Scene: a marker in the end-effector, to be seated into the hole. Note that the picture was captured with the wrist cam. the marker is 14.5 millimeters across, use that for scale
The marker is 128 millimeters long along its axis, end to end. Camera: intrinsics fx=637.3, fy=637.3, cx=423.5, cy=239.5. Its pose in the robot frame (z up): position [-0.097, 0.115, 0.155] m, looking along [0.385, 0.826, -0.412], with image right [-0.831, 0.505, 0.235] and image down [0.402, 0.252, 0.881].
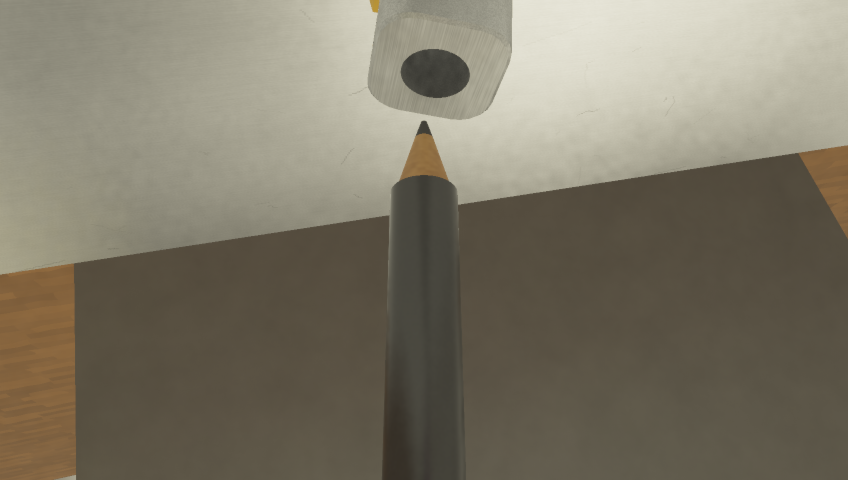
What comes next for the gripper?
Swing the marker's tail end 4.3° to the left, pivoting on its leading end. Shift the marker 0.2 cm to the right and 0.4 cm nearer to the camera. Then slide it straight in.

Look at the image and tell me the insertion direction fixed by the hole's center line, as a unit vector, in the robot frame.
[-0.23, 0.21, -0.95]

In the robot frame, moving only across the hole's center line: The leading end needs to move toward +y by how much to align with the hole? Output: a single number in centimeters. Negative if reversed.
-0.2

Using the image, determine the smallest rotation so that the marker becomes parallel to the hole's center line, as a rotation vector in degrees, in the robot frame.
[2, 4, 0]

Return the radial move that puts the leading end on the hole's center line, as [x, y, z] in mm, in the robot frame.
[-3.5, -2.4, 0.3]
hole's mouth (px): (435, 74)
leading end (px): (424, 122)
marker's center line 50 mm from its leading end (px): (424, 329)
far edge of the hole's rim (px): (432, 97)
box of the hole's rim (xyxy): [400, 49, 469, 97]
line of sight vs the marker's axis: 51.0°

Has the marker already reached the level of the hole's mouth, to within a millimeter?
no
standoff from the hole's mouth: 1.1 cm
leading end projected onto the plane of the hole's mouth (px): (427, 85)
